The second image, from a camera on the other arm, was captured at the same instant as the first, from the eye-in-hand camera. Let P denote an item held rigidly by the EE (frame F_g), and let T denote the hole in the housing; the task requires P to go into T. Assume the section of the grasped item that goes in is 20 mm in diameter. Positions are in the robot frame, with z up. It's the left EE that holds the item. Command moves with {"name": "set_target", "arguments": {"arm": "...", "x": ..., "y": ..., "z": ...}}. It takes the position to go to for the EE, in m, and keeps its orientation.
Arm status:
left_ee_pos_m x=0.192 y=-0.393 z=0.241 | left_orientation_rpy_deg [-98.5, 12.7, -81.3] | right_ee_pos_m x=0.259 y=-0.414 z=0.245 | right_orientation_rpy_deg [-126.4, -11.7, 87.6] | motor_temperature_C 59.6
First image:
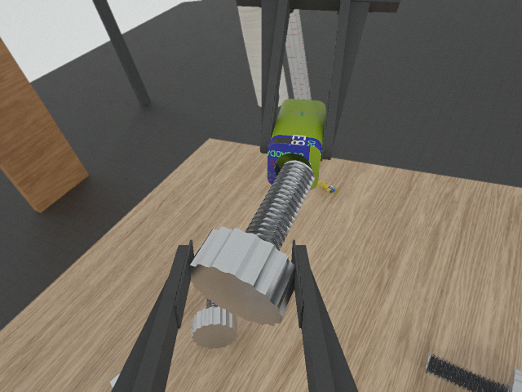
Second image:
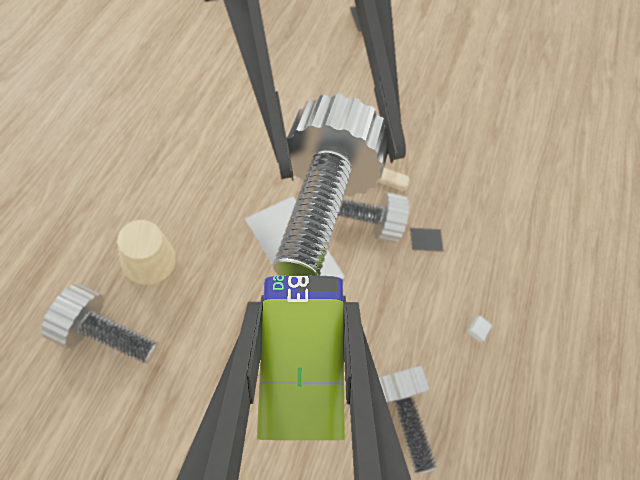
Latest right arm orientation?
[-126.4, -11.7, 87.6]
